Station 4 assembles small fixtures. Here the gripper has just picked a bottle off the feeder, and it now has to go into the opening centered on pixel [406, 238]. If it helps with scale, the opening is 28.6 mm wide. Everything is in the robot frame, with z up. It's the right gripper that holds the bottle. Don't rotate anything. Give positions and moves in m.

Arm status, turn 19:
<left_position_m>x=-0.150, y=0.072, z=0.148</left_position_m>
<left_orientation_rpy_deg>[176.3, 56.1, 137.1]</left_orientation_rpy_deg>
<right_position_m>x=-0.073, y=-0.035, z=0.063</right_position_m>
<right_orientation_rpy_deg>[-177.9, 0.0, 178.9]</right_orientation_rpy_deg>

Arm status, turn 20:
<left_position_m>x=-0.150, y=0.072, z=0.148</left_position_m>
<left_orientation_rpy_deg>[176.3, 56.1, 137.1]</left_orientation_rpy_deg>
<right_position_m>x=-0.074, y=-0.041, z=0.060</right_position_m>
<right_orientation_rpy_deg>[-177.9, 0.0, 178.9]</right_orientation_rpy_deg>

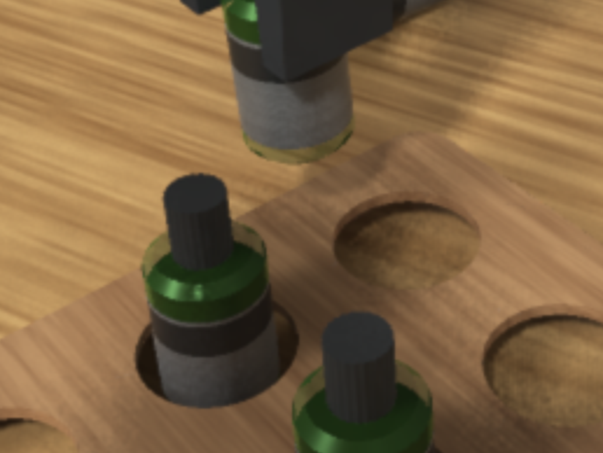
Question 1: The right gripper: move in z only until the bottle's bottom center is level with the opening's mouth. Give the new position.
x=-0.074, y=-0.041, z=0.038
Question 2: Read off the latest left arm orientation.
[176.3, 56.1, 137.1]
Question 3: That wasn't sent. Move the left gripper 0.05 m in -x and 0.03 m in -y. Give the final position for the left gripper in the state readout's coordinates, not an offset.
x=-0.200, y=0.042, z=0.148
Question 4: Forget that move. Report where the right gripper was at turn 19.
x=-0.073, y=-0.035, z=0.063
